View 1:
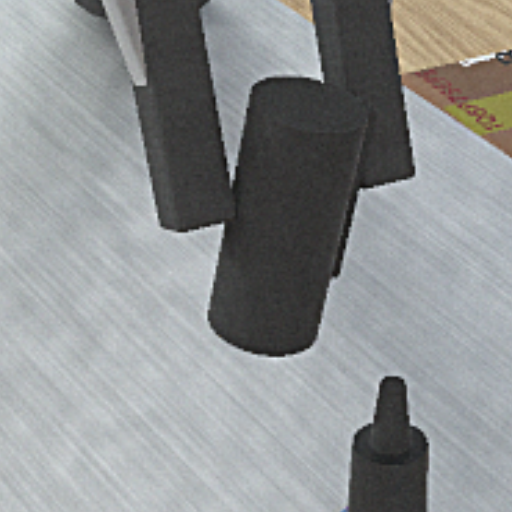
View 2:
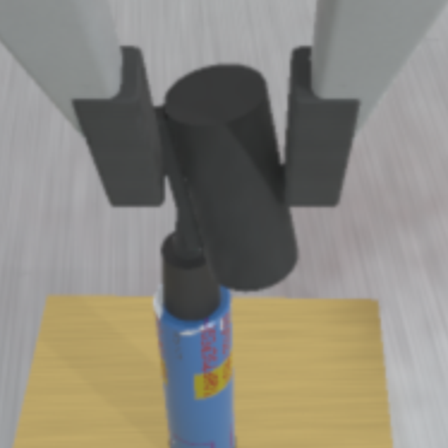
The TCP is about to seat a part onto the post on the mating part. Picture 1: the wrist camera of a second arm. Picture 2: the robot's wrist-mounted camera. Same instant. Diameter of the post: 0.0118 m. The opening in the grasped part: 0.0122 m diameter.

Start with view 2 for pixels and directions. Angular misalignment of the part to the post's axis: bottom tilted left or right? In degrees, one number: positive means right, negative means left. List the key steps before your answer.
Bottom at (253, 259)
30 mm back along its center line: (220, 115)
If it were straight, that would be at (253, 123)
The difference has a component of 32.6 px left
At about 6.8 px/mm, that's 32.6 / 6.8 = 4.8 mm
Its tail end leans asin(4.8 / 30) = 9° that way, so its bottom points right
=> 9
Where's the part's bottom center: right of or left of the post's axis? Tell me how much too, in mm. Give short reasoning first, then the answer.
Bottom at (253, 259), post at (186, 211)
Gap along the axis ≈ 4.0 mm
Pushed straight on, it lands at (253, 274)
Its miss has a component of 65.0 px right
Scale that way ≈ 5.66 px/mm
Offset = 65.0 / 5.66 = 11.5 mm
=> 11.5 mm right
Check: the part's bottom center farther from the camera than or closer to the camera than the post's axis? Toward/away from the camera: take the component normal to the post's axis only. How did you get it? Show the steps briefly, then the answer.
View 2: bottom at (253, 259), post at (186, 211)
View 1: bottom at (262, 326), post at (393, 383)
Let g be the gap along the axis, d the offset away from view 2's camera, and s the offset to the right in view 2
s ≈ 11.5 mm
In view 2 it looks -8.9 mm out along the axis: 0.7 g + 0.72 d - 0.03 s = -8.9
In view 1 it looks 7.0 mm out along the axis: 0.82 g - 0.47 d - 0.32 s = 7.0
Solving: g = 4.0 mm, d = -15.8 mm
=> Closer
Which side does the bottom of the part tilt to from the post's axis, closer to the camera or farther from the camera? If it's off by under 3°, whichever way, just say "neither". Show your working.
If it were straight, the part would be seen about 41° from end-on
It's seen about 46° from end-on
Its tail end leans 46 - 41 = 5° farther from the camera, so its bottom points closer to the camera
=> Closer
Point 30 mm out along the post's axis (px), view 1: (401, 188)
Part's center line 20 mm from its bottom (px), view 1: (289, 199)
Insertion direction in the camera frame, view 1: [-0.04, 0.80, 0.60]
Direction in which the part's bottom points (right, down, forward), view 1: [-0.22, 0.79, 0.57]
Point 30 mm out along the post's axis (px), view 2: (176, 80)
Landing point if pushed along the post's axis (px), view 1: (262, 350)
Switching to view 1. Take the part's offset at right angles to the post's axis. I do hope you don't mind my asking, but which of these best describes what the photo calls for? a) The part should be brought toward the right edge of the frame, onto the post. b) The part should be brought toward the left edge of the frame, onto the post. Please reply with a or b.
a
